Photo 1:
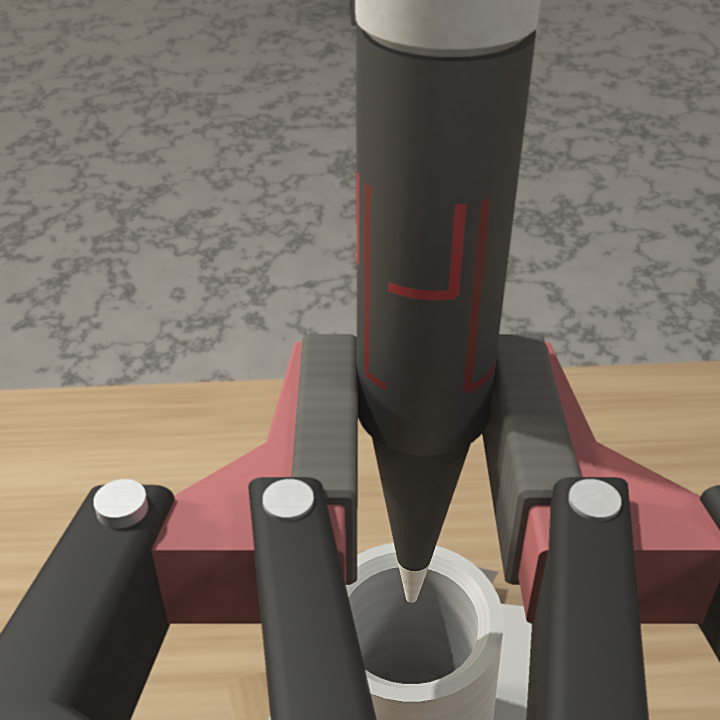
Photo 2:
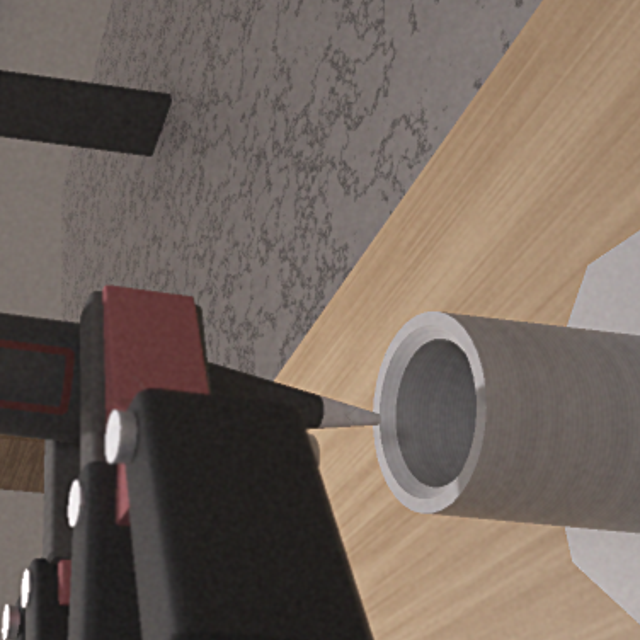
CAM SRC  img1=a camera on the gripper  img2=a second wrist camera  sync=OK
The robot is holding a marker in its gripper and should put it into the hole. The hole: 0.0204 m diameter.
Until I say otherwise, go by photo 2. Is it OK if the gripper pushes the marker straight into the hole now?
Not yet. Shift the marker 2 mm up in the image. Then push it straight in.
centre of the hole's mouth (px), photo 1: [409, 615]
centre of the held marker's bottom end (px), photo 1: [411, 598]
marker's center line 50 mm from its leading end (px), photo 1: [428, 307]
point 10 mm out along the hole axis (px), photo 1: [409, 572]
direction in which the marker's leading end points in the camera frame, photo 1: [0.00, 0.78, 0.62]
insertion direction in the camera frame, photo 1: [0.03, 0.78, 0.62]
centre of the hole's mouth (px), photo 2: [423, 410]
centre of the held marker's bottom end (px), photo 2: [378, 419]
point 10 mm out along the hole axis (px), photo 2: [353, 403]
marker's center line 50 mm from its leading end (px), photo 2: [12, 374]
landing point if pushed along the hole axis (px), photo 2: [427, 424]
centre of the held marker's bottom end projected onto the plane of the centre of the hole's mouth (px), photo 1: [411, 628]
